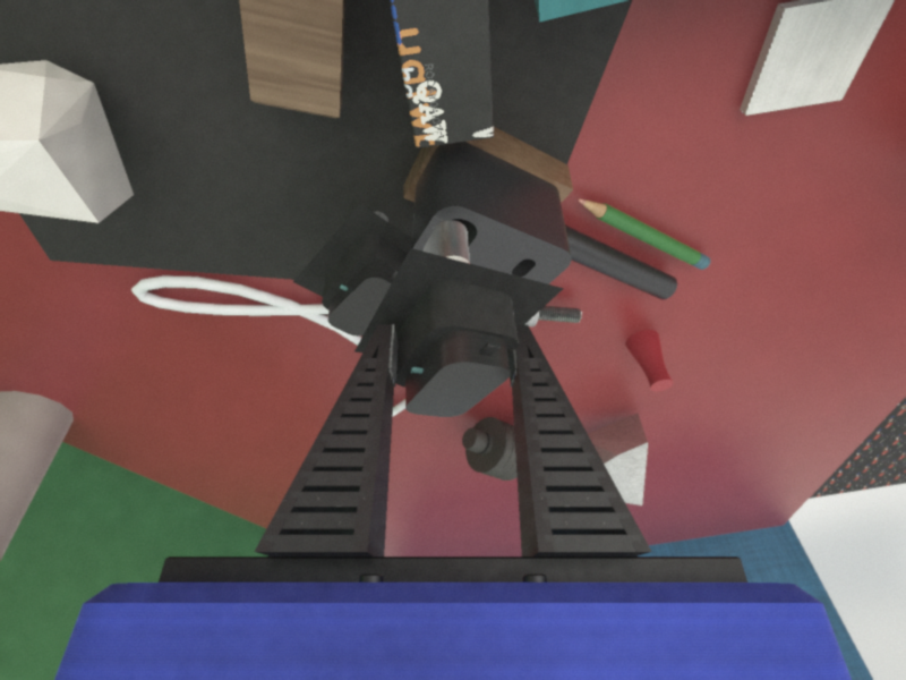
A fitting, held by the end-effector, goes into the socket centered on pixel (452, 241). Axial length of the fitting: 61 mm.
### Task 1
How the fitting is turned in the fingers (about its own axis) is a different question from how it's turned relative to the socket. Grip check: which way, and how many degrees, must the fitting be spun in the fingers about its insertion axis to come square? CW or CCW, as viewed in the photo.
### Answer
CCW 25.1°
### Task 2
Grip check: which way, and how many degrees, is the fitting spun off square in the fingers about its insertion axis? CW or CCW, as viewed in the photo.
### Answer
CW 25.1°
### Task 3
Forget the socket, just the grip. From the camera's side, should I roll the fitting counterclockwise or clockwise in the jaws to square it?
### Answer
counterclockwise
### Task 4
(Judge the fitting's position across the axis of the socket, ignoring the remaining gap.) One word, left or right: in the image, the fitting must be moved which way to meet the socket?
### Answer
right
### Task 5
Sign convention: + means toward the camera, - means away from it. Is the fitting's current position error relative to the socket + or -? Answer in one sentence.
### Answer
The error is +.
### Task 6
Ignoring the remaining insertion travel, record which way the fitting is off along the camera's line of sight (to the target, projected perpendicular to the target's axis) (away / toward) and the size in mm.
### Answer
Toward, 12.6 mm
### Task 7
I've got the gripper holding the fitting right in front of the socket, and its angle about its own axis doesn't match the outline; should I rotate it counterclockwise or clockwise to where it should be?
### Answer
Rotate it 2.9° clockwise.
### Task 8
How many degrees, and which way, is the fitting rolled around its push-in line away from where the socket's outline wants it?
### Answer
2.9° counterclockwise.
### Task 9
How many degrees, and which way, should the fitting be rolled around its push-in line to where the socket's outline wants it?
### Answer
2.9° clockwise.
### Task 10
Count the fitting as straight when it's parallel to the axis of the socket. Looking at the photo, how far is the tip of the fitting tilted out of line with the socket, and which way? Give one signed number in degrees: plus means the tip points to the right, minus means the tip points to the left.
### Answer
-3.5°
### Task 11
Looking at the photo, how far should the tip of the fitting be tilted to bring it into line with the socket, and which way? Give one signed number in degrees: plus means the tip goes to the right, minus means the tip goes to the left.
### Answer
3.5°
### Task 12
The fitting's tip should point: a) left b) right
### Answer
b
